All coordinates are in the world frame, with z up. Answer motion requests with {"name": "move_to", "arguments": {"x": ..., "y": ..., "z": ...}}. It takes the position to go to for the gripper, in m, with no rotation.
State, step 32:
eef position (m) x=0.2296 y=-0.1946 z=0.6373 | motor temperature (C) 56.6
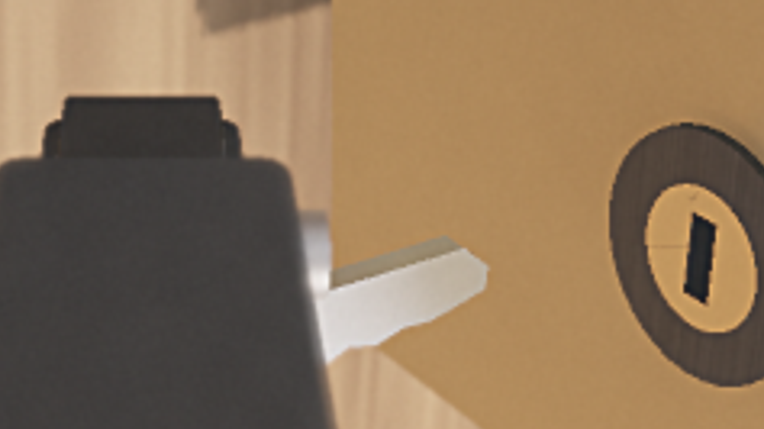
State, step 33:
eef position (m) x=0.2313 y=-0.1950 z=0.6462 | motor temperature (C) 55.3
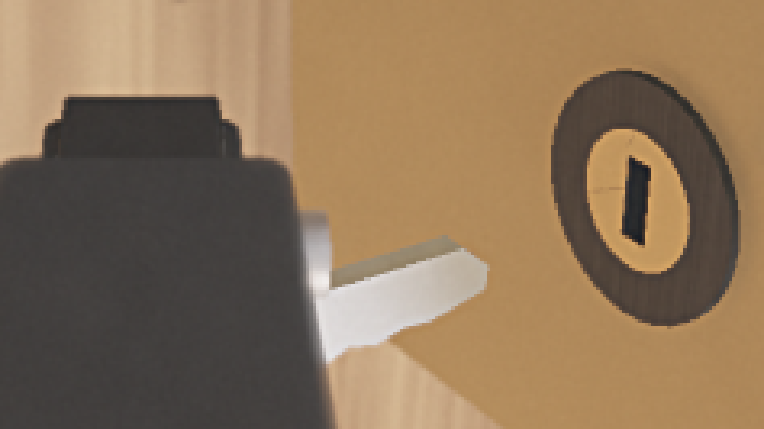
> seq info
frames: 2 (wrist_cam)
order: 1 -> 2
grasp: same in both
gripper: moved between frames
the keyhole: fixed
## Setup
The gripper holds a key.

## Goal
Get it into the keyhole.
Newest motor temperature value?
55.3 C
